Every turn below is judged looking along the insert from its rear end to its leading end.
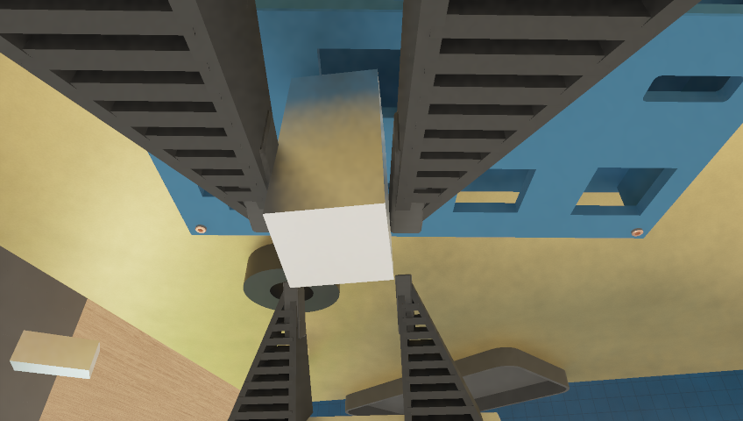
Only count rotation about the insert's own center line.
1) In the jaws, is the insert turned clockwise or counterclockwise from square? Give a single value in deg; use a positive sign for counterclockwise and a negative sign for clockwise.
7
